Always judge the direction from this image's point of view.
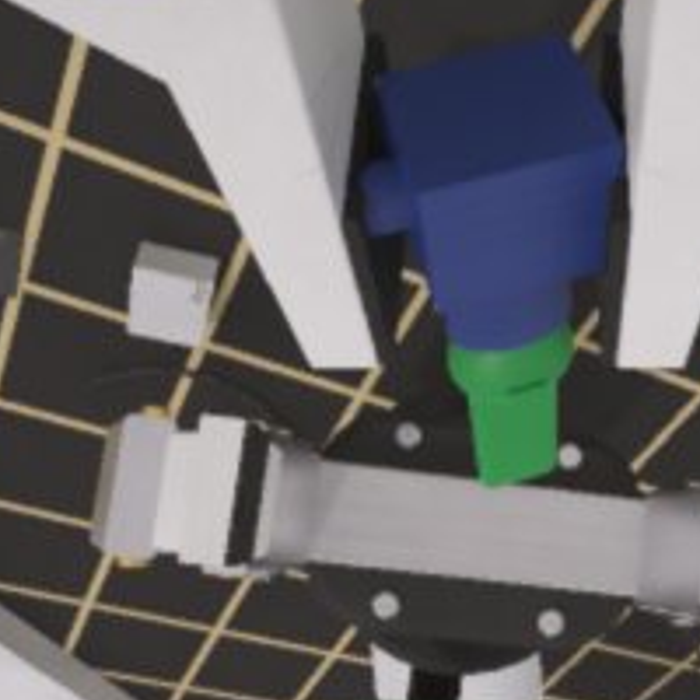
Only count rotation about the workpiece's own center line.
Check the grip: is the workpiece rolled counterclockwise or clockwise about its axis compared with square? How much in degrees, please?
Counterclockwise, 19°
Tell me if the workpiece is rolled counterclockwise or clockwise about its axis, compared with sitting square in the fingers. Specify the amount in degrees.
Counterclockwise, 19°
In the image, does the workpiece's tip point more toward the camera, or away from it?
Away
